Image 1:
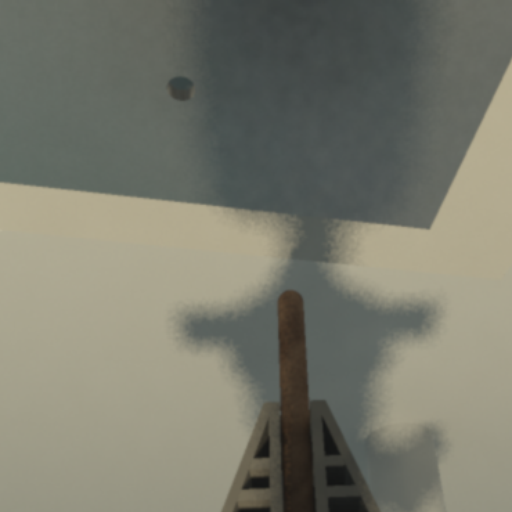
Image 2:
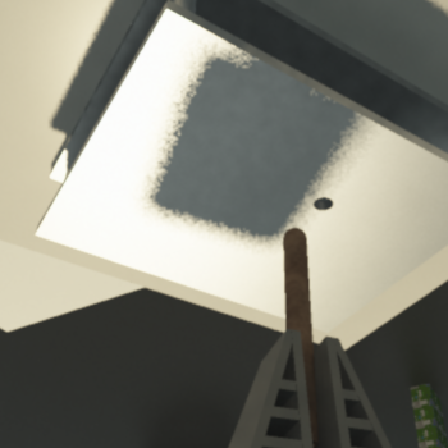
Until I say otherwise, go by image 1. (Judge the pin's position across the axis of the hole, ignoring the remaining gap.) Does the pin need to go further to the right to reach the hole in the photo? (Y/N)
N
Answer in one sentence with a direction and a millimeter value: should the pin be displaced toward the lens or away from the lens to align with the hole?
It should be displaced 20.4 mm toward the lens.
